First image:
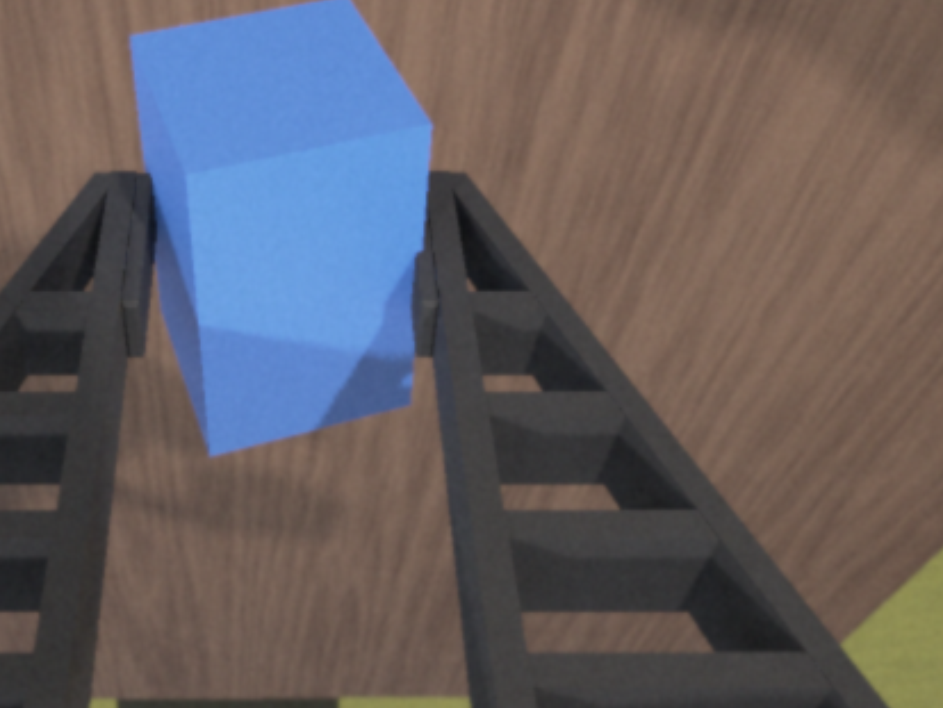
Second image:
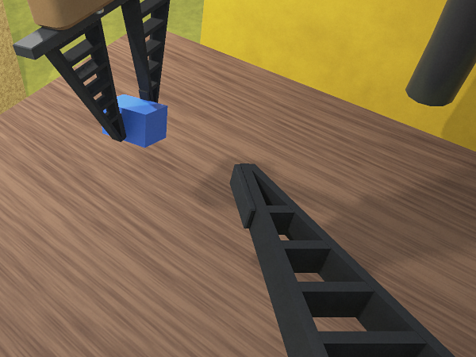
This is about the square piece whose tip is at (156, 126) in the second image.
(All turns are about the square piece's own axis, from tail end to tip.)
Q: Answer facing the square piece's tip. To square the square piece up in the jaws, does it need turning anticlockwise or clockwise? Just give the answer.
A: Anticlockwise
